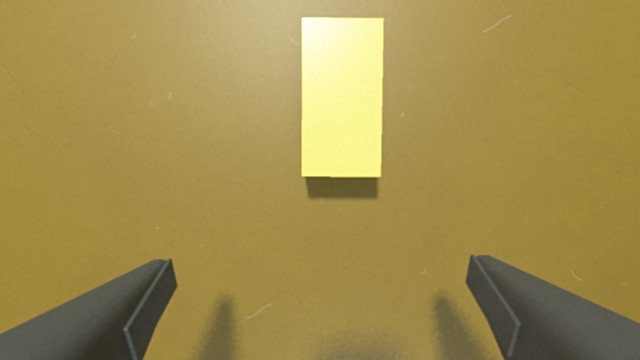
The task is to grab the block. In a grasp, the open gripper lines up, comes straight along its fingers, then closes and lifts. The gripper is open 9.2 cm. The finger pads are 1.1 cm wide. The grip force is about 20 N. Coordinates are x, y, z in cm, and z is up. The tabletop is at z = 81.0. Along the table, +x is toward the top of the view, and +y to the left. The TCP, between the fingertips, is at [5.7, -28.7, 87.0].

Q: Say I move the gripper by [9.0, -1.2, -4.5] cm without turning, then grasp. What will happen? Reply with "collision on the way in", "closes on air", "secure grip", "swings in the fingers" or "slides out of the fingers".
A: secure grip
